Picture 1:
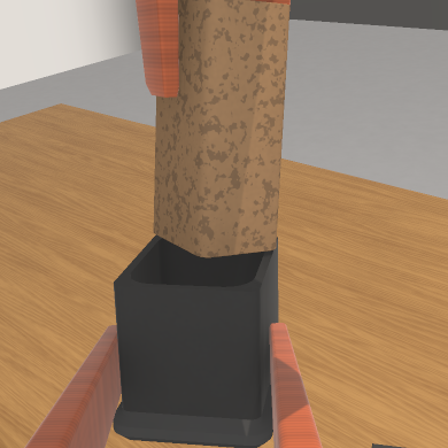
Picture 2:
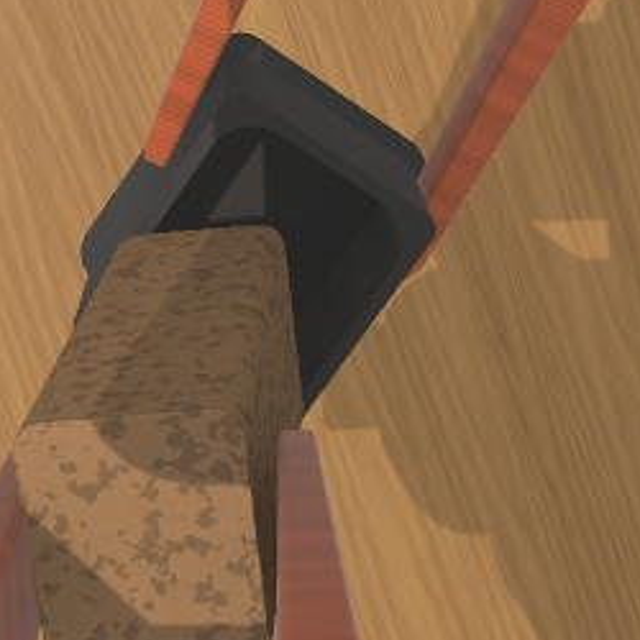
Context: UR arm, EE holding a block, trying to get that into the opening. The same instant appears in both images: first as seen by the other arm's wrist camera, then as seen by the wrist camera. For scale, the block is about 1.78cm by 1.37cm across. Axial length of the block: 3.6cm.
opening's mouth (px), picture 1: (202, 258)
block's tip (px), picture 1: (213, 240)
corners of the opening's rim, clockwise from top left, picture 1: (164, 234), (270, 237), (250, 288), (122, 282)
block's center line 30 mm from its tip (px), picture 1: (220, 44)
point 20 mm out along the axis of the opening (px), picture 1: (198, 125)
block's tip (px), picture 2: (210, 333)
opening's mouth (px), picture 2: (254, 278)
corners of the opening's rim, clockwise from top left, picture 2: (239, 107), (422, 229), (269, 439), (87, 326)
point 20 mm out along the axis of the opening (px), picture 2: (255, 363)
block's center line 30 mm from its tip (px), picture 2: (157, 507)
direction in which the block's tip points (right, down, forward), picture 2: [0.02, -0.28, 0.96]
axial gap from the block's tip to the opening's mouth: 1.0 mm
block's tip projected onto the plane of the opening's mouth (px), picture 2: (210, 329)
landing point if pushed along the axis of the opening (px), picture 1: (213, 246)
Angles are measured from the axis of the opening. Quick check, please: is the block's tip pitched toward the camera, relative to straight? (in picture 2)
Yes
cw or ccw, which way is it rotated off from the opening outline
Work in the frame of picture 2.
ccw
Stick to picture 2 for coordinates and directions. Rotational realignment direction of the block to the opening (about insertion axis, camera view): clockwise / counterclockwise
clockwise
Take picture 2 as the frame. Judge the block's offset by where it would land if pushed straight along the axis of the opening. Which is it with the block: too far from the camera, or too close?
Too far from the camera, 4.5 mm.
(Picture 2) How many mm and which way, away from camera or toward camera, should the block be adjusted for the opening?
4.5 mm toward the camera.
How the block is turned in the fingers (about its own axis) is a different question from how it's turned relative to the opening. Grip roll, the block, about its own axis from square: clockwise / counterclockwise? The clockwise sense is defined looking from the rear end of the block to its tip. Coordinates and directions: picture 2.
counterclockwise
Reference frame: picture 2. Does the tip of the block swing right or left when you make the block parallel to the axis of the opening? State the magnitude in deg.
left, 5 deg
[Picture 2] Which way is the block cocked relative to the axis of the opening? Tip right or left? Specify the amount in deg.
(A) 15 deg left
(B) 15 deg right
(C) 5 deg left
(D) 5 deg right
D
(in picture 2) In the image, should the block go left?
No
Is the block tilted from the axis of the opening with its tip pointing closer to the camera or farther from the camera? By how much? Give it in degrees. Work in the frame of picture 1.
closer, 4 deg
